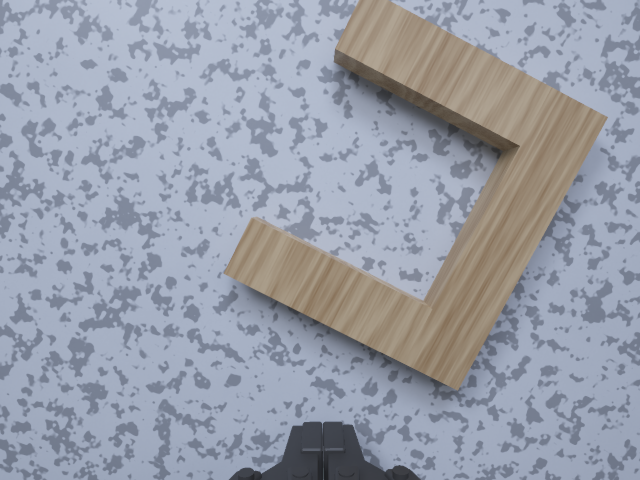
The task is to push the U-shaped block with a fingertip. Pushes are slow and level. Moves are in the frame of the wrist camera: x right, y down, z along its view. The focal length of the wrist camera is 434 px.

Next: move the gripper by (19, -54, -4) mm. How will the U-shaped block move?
It slides along with almost no turn.
